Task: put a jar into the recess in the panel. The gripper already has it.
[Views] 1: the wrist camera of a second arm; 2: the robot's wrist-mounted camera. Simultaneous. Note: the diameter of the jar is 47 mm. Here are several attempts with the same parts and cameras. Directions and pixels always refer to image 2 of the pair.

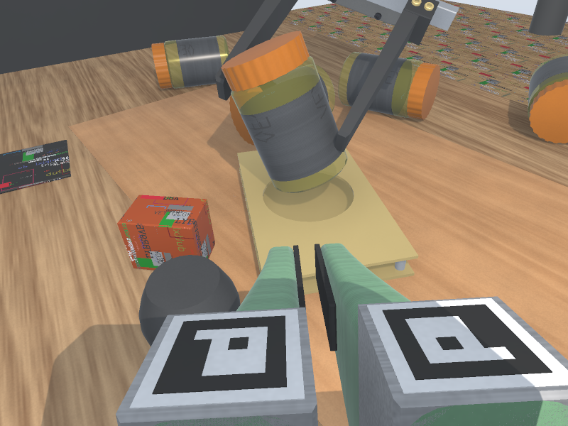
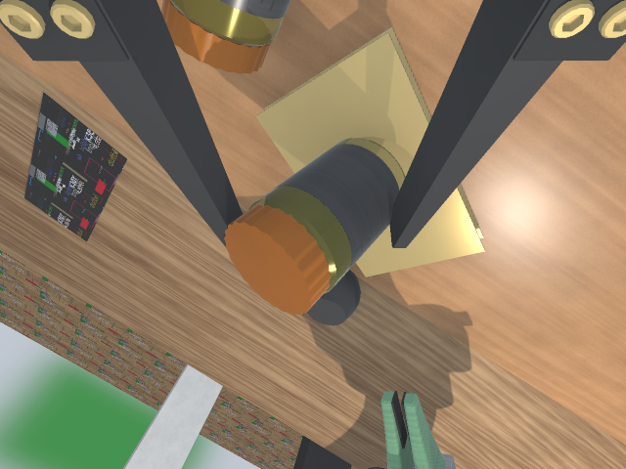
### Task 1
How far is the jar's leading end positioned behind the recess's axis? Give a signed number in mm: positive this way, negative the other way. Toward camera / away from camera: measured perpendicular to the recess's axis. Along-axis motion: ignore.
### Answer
-7.8

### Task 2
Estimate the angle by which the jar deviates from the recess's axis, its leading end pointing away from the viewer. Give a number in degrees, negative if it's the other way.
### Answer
-6

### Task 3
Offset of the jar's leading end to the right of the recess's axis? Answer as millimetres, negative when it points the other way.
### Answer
-2.6

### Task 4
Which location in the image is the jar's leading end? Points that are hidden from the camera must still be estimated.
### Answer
(366, 180)

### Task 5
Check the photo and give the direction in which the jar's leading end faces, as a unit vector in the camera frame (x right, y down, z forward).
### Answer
[0.61, -0.55, 0.57]

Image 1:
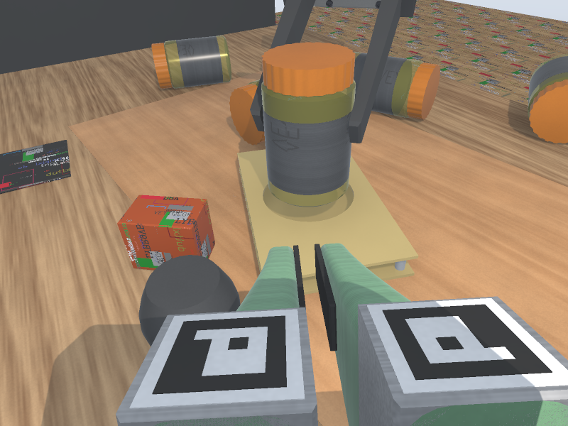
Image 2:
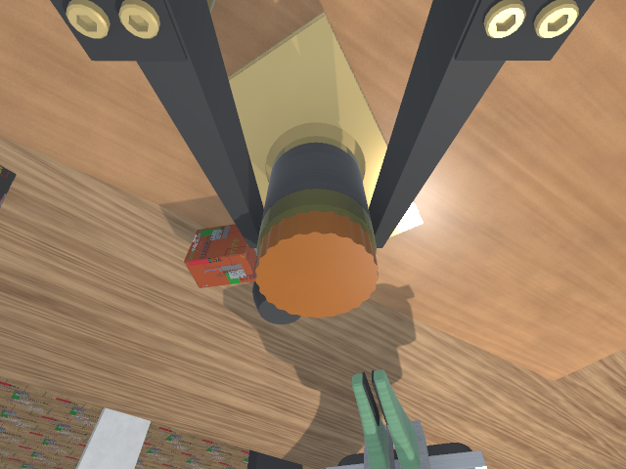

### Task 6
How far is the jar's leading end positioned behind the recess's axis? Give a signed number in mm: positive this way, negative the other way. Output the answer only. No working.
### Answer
0.0

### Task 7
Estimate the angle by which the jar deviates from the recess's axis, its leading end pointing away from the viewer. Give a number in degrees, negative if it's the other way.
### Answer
0

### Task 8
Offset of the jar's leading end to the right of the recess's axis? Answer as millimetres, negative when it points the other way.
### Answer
0.0

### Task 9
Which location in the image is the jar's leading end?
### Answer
(315, 176)

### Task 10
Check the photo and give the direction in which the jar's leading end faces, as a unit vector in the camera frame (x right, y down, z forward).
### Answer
[0.00, -0.63, 0.77]

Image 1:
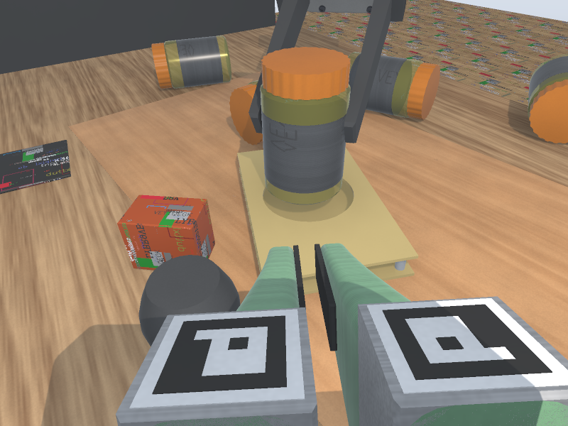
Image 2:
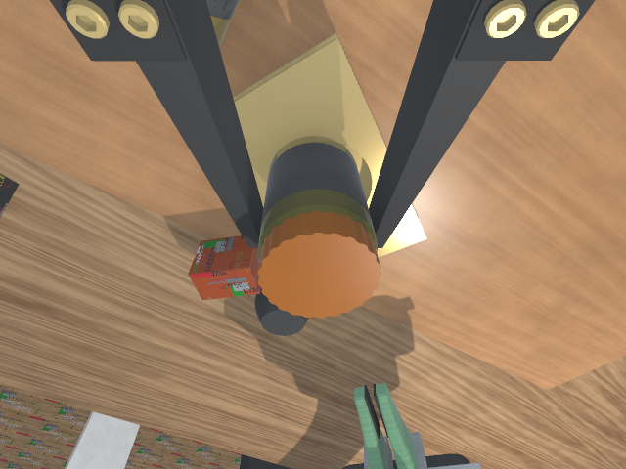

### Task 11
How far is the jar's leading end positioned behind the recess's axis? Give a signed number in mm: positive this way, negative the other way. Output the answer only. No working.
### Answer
-7.7

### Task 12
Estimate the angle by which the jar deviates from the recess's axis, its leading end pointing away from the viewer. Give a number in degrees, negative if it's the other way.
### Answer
0

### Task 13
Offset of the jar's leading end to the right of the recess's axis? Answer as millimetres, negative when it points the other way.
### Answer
-4.7

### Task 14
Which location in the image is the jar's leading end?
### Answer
(313, 176)

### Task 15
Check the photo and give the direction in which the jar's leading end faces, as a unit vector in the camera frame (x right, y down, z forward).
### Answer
[-0.03, -0.63, 0.77]

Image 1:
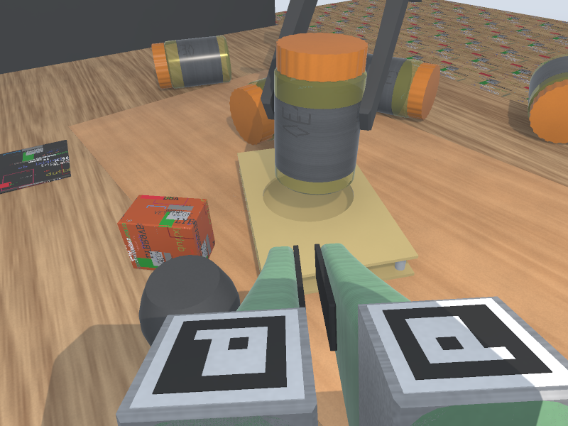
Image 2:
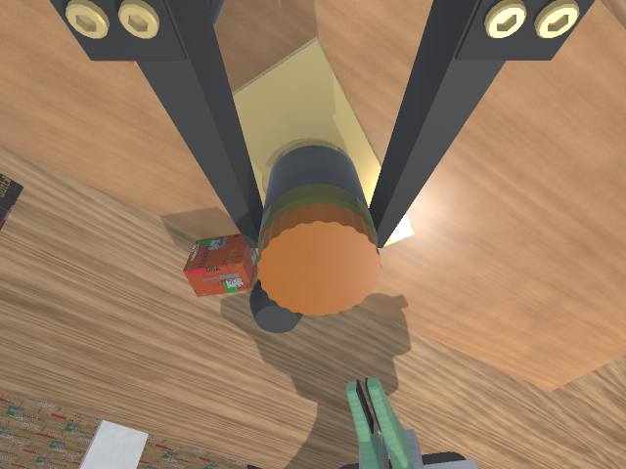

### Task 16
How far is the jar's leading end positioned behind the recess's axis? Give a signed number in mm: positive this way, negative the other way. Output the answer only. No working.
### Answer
-6.5

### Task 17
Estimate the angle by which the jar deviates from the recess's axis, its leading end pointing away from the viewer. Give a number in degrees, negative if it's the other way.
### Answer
+2

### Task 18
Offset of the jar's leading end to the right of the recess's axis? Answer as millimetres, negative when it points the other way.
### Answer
+1.9

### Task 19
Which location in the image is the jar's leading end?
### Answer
(313, 181)

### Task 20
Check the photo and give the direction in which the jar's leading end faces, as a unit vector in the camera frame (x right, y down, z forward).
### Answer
[-0.03, -0.57, 0.82]

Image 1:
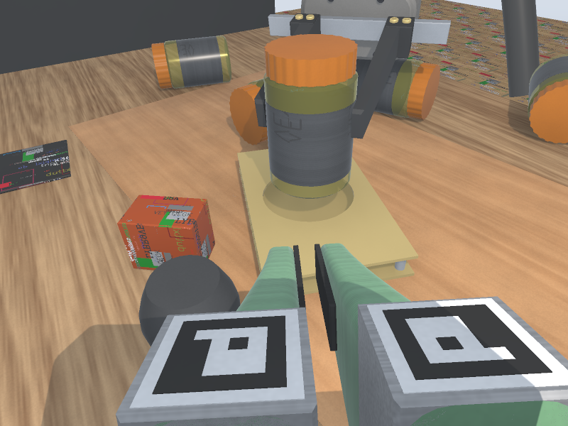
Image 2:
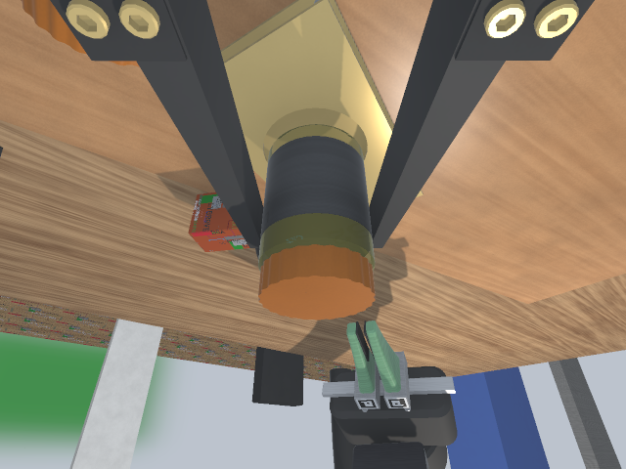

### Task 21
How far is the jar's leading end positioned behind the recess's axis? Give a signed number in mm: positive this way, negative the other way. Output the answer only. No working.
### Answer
-3.5

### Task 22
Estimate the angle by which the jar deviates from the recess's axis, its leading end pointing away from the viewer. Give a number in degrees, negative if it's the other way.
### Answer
0

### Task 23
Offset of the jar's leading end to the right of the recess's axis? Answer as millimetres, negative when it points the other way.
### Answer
+0.2

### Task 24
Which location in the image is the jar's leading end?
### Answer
(315, 159)

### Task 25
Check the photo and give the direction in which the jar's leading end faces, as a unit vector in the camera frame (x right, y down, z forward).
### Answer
[0.00, -0.84, 0.54]
